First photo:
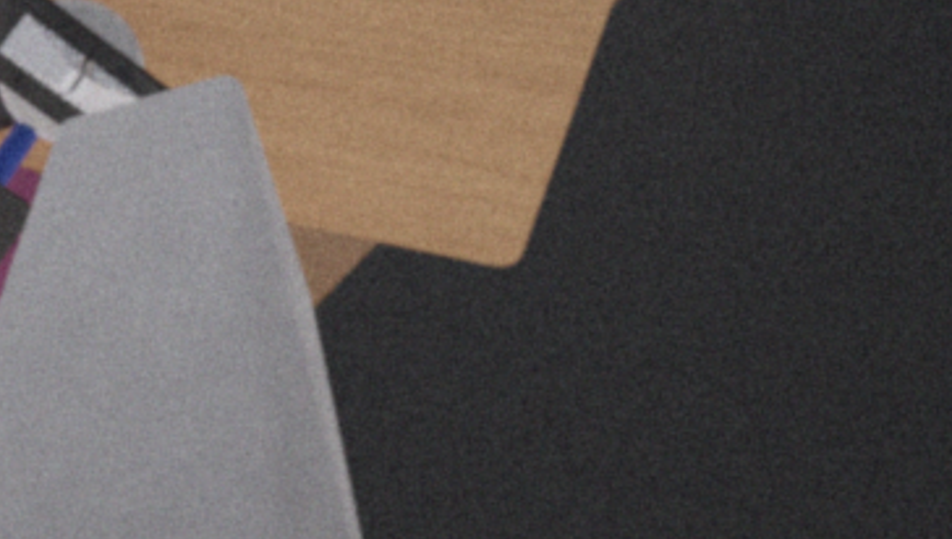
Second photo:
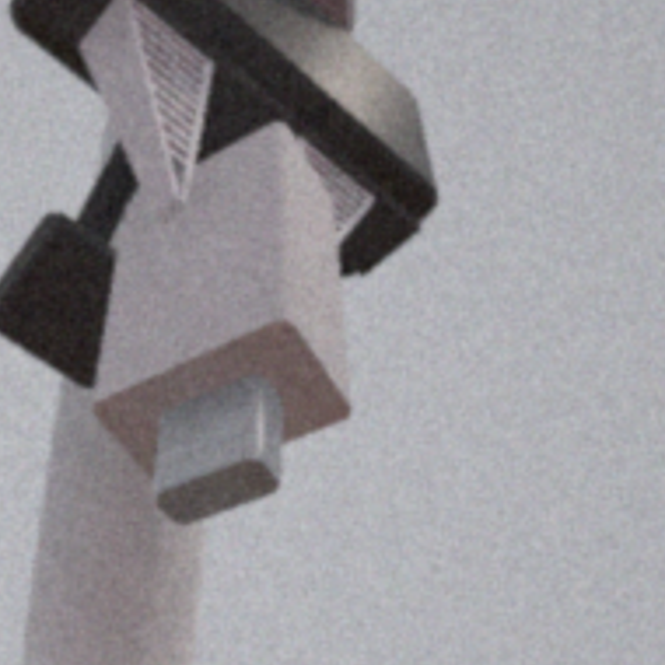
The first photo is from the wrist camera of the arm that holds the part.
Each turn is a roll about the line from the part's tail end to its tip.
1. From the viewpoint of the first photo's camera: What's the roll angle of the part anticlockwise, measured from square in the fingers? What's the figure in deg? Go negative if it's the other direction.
+17.6
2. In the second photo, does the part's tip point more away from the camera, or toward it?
toward
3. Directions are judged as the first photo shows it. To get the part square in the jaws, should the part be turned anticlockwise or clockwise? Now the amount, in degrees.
17.6° clockwise
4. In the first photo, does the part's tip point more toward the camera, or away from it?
away
